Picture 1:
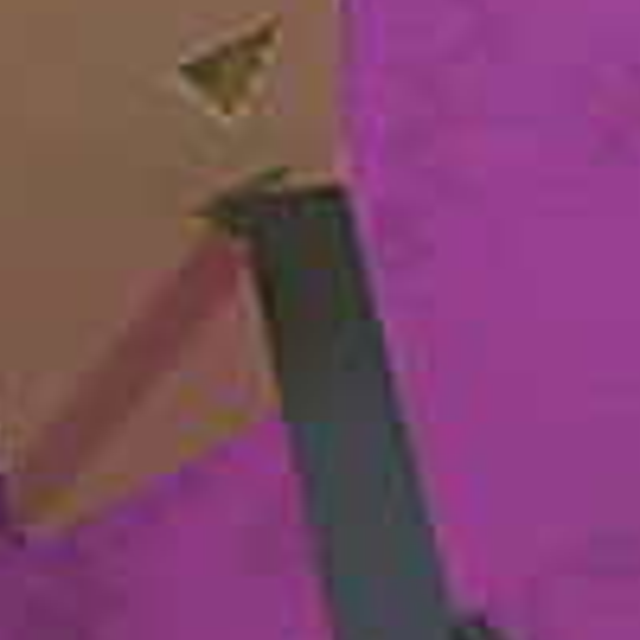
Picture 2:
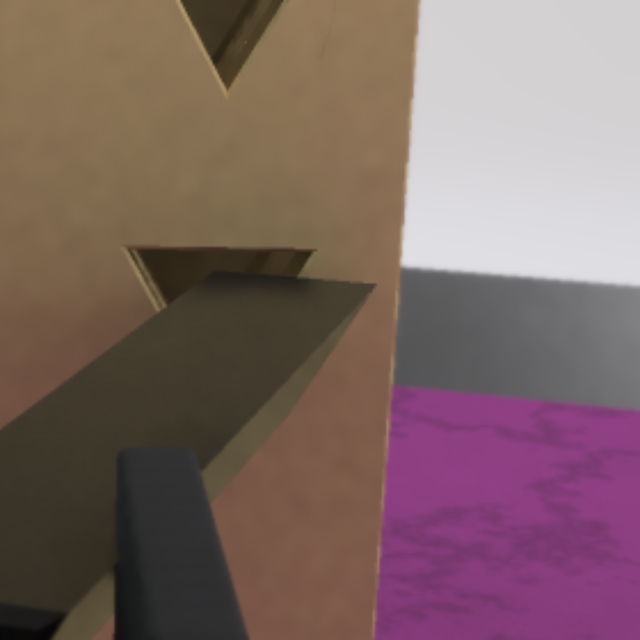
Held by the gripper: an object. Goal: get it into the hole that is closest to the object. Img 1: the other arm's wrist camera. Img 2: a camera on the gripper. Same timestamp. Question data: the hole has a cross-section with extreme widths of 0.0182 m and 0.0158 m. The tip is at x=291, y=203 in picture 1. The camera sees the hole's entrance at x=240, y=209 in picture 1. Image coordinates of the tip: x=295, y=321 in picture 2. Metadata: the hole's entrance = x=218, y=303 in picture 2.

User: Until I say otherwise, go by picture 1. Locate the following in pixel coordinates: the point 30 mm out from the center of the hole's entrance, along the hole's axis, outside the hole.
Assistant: x=351, y=356

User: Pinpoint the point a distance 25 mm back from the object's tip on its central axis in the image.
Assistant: x=324, y=345

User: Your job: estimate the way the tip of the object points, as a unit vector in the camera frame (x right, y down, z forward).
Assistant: [-0.22, -0.75, 0.62]

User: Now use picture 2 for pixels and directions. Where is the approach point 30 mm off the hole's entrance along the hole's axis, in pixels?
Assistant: x=253, y=383

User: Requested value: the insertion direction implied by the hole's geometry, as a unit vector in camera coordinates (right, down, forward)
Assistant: [-0.02, -0.28, 0.96]

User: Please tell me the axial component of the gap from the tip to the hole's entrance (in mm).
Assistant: 2

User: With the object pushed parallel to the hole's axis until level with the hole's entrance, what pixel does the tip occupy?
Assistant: x=291, y=315

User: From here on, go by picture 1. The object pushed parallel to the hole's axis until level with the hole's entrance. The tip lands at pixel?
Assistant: x=283, y=192

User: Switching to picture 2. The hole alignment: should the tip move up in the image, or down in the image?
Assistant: Up

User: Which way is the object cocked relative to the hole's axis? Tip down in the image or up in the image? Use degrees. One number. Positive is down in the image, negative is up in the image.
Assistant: -0.7

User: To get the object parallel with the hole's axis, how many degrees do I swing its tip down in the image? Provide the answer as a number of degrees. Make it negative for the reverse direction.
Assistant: 0.7

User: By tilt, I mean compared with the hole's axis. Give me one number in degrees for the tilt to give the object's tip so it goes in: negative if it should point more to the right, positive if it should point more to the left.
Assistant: +21.4°

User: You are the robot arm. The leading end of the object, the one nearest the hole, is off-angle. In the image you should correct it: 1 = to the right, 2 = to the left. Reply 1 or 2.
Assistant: 2

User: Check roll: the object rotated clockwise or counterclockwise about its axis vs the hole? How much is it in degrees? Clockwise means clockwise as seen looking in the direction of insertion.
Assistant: 0.7° counterclockwise

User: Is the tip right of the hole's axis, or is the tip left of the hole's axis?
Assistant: Right

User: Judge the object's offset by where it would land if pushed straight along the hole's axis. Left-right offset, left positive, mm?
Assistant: -7 mm

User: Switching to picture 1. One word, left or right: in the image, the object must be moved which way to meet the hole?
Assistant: left

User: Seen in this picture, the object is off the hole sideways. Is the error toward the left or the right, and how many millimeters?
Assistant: Toward the right, 7 mm
